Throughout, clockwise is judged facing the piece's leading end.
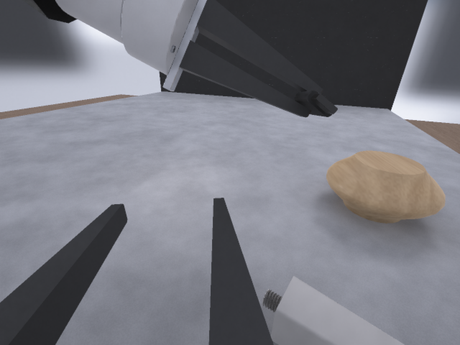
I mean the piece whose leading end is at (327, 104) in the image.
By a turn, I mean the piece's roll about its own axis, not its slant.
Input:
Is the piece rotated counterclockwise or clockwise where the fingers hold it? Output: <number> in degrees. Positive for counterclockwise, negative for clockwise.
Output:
-10
